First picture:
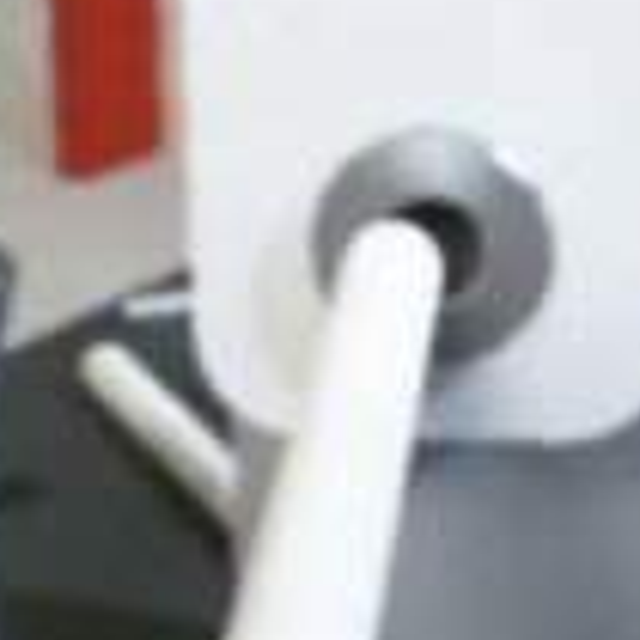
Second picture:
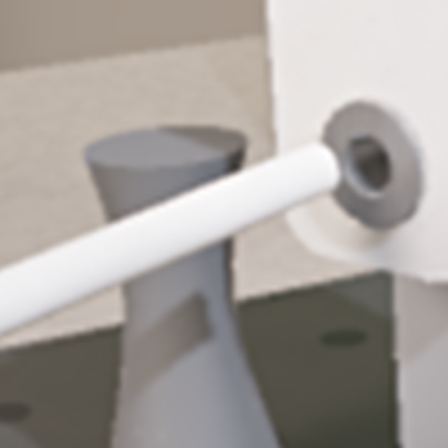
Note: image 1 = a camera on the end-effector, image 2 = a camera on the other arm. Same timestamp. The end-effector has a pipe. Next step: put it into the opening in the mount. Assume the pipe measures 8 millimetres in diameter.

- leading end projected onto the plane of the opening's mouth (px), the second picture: (354, 157)
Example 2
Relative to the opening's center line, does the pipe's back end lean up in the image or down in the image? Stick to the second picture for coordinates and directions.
down
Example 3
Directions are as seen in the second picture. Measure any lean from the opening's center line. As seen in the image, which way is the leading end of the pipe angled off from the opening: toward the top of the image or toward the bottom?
top
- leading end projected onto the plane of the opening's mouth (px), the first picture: (400, 240)
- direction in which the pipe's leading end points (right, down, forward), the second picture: [0.58, -0.25, 0.78]
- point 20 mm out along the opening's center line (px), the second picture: (284, 195)
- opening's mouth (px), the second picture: (367, 165)
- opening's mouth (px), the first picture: (432, 252)
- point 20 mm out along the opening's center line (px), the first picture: (413, 325)
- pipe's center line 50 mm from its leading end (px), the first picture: (325, 539)
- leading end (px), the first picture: (391, 270)
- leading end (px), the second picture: (318, 169)
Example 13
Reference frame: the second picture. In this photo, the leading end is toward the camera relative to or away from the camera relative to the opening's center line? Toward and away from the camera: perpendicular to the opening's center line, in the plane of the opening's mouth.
away
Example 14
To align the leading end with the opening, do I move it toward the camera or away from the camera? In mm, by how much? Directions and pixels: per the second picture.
toward, 2 mm
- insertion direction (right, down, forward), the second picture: [0.59, -0.20, 0.78]
